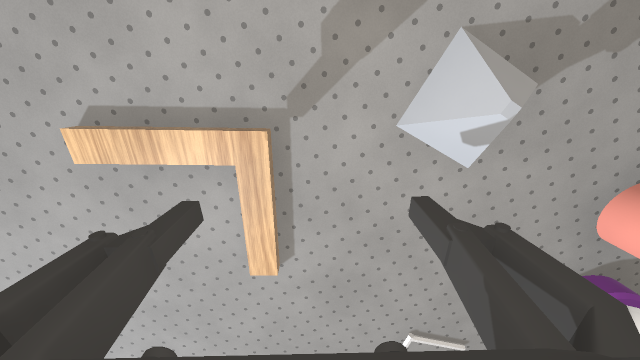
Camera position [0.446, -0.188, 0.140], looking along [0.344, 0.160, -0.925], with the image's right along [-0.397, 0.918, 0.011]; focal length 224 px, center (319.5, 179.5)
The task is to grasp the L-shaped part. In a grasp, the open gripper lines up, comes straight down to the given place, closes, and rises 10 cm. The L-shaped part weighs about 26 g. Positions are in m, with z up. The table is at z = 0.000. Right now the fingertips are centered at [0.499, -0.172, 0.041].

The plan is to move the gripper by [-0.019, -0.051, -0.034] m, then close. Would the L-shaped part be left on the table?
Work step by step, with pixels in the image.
Open fingertips: [148, 124] and [330, 120]
Their height above the table: 0.007 m
Way in: a finger hits the L-shaped part at [132, 134].
Answer: Yes.

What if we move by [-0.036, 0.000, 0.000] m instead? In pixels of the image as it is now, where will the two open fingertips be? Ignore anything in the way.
[219, 145] and [453, 141]

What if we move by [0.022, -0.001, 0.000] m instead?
[190, 243] and [385, 239]
